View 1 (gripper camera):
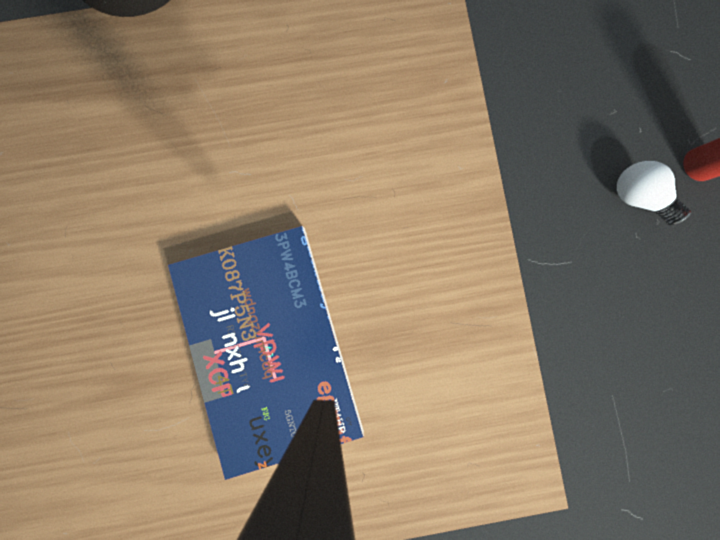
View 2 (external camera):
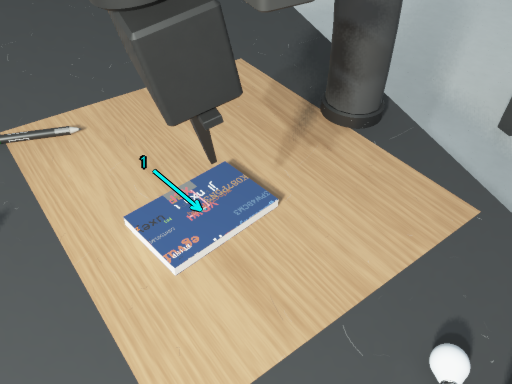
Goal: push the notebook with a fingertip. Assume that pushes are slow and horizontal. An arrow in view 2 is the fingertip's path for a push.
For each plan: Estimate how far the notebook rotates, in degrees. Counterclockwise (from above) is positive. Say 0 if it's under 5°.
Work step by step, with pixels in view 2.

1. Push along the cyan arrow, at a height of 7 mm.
Center of mass: (203, 211)
Path: (154, 171) to (200, 209)
Looking along the push, its line passes 1 mm right of the center of mass.
That leaves almost no lever to turn it.
Answer: 0
